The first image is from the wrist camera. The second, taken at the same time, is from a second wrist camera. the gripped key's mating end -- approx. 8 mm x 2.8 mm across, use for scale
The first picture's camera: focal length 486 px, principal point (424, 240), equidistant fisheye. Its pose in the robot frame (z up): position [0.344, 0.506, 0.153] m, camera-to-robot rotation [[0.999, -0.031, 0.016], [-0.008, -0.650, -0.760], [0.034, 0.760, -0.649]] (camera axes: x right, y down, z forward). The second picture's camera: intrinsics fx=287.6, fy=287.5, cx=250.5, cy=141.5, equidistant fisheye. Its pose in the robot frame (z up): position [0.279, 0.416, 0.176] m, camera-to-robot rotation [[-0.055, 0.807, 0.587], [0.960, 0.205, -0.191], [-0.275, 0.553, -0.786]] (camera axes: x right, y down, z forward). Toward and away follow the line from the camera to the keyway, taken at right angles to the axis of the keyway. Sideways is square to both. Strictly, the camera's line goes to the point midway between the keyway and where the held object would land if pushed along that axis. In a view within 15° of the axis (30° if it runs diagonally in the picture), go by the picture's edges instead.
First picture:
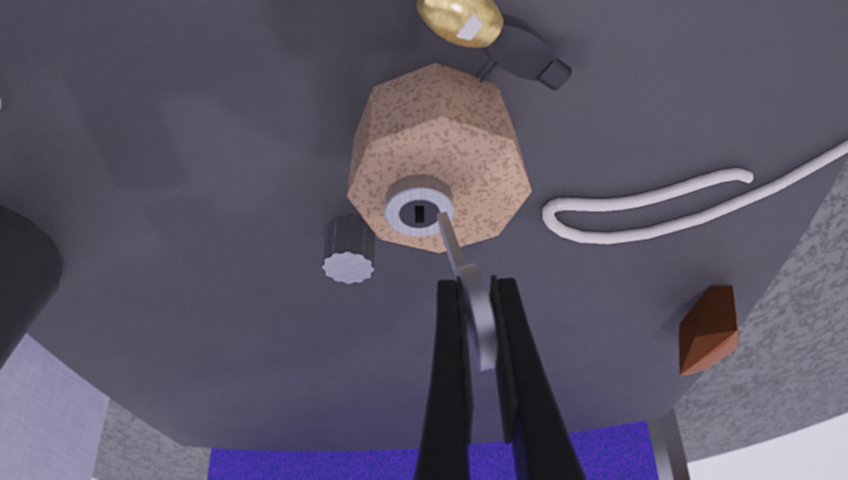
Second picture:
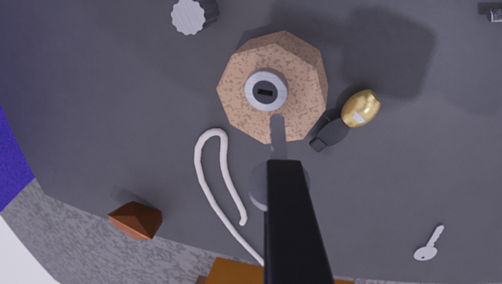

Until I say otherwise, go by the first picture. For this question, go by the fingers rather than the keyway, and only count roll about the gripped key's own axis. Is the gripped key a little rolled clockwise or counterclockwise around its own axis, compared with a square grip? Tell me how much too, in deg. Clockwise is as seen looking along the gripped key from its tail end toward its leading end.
counterclockwise, 6°

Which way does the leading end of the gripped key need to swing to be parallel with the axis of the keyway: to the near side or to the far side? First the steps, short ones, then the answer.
If it were straight, the gripped key would be seen about 47° from end-on
It's seen about 34° from end-on
Its tail end leans 47 - 34 = 13° to the near side, so its leading end points to the far side
Answer: near side

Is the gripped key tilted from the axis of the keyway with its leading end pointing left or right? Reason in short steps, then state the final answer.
Leading end at (441, 217)
50 mm back along its center line: (482, 336)
If it were straight, that would be at (453, 368)
The difference has a component of 28.8 px right
At about 4.26 px/mm, that's 28.8 / 4.26 = 6.8 mm
Its tail end leans asin(6.8 / 50) = 8° that way, so its leading end points left
Answer: left

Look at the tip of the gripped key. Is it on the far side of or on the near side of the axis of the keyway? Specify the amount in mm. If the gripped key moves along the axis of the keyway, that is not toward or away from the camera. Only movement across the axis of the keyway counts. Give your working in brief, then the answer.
The first picture: leading end at (441, 217), keyway at (419, 214)
The second picture: leading end at (276, 115), keyway at (264, 92)
Let g be the gap along the axis, d the offset away from the first picture's camera, and s the offset to the right in the first picture
s ≈ 7.0 mm
In the first picture it looks 1.4 mm out along the axis: 0.72 g + 0.69 d - 0.02 s = 1.4
In the second picture it looks 10.6 mm across the axis (right is positive): -0.91 d + 0.41 s = 10.6
Solving: g = 10.3 mm, d = -8.5 mm
Answer: near side, 8.5 mm

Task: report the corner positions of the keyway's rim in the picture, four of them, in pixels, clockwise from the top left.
(414, 205), (424, 205), (424, 222), (415, 222)

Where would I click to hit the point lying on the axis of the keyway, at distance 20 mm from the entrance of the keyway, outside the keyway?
(421, 261)

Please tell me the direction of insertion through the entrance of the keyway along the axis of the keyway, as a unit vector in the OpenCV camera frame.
[-0.03, -0.76, 0.65]

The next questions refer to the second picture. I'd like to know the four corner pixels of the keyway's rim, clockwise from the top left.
(257, 88), (273, 91), (272, 96), (257, 93)

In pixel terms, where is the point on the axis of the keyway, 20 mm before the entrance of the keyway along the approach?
(254, 110)

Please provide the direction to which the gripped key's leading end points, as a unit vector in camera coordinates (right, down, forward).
[0.04, -0.68, 0.73]

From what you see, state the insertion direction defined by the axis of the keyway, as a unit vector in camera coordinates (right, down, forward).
[0.27, -0.55, 0.79]

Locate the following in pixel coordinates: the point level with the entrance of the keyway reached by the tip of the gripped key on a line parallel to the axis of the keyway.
(279, 106)

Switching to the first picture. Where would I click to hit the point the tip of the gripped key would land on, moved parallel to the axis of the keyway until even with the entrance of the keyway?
(439, 194)

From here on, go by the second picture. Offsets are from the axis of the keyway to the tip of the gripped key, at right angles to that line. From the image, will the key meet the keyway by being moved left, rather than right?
Yes

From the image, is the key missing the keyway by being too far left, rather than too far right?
No
